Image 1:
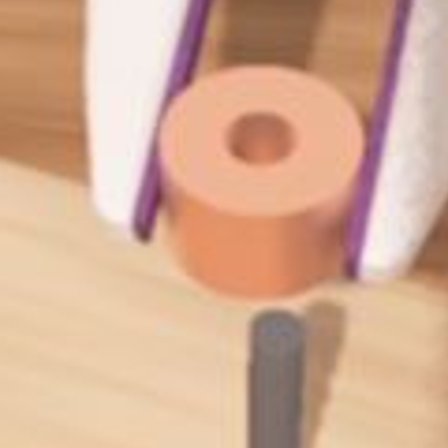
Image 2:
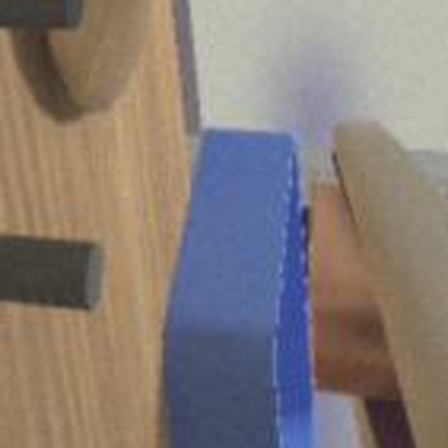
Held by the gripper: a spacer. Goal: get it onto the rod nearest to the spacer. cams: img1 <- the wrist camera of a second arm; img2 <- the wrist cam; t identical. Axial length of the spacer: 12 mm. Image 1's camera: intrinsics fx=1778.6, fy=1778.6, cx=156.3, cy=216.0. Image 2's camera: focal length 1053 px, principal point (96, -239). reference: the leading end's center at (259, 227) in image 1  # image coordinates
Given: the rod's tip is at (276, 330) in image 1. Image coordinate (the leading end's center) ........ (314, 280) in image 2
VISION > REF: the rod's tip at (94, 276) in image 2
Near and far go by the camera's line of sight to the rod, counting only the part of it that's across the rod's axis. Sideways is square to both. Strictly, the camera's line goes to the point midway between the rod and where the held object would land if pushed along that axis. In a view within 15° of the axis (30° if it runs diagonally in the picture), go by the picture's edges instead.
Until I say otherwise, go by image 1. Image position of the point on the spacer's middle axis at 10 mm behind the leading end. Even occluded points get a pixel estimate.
(260, 155)

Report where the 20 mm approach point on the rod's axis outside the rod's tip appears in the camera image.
(281, 203)

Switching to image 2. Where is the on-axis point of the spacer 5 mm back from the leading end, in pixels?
(369, 285)

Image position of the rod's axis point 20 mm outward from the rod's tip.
(308, 297)

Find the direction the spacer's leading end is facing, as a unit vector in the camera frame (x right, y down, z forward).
[-0.97, 0.03, 0.26]

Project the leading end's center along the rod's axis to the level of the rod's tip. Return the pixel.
(105, 260)

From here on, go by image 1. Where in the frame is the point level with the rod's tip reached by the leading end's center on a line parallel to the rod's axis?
(256, 356)

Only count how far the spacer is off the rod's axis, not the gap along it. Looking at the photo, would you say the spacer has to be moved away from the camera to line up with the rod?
Yes

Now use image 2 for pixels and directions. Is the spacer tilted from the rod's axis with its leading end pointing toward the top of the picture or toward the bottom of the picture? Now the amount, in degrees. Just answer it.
0 degrees
